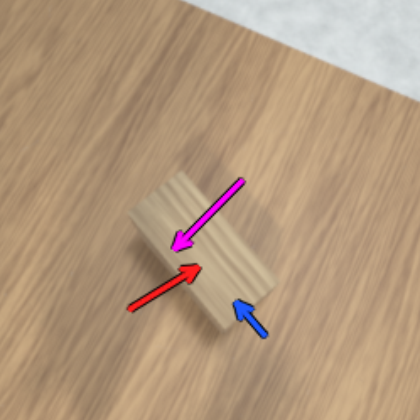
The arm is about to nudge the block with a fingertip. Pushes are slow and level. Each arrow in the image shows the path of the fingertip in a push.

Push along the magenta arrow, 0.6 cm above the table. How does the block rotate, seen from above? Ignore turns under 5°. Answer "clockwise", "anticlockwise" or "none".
anticlockwise
